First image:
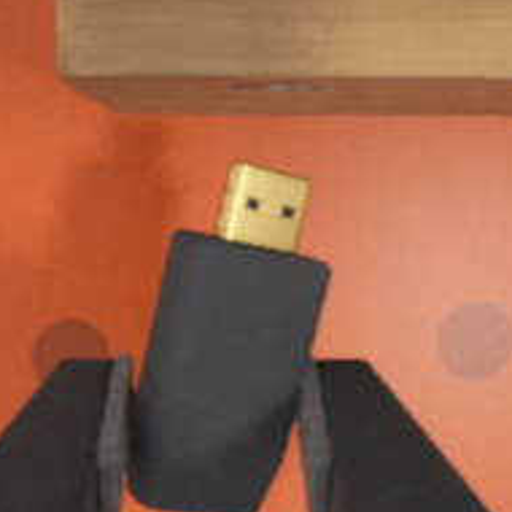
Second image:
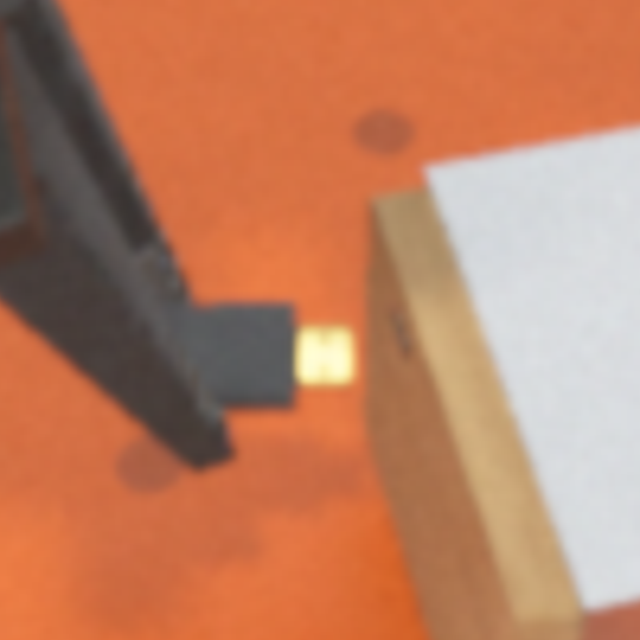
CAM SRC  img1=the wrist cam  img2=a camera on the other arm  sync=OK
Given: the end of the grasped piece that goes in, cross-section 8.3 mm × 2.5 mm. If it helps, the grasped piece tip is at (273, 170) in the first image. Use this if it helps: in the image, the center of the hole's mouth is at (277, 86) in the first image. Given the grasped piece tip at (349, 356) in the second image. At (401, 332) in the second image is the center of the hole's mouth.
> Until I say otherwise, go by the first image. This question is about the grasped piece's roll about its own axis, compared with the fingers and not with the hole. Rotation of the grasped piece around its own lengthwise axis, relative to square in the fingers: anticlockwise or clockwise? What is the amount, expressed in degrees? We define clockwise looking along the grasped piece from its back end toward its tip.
Clockwise, 24 degrees
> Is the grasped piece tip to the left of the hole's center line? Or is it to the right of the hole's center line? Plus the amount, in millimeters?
Left, 0.3 mm
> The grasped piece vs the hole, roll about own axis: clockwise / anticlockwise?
Clockwise
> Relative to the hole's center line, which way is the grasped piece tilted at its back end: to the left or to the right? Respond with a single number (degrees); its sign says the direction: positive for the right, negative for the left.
-13
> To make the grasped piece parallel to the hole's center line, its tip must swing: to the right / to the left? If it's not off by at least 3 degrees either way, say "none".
Left
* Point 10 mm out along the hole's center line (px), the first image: (276, 203)
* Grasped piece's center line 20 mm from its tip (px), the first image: (221, 382)
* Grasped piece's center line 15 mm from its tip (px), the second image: (239, 357)
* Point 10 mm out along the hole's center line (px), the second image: (329, 346)
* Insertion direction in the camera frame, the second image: [0.97, -0.20, 0.17]
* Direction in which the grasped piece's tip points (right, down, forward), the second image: [1.00, -0.01, 0.04]
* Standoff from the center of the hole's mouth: 7.1 mm
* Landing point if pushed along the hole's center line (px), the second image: (400, 346)
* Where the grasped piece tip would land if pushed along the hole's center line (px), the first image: (273, 89)
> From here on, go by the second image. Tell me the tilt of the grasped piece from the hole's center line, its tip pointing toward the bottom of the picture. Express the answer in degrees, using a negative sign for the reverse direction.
11
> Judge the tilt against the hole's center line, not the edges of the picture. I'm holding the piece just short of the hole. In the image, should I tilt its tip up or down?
Up
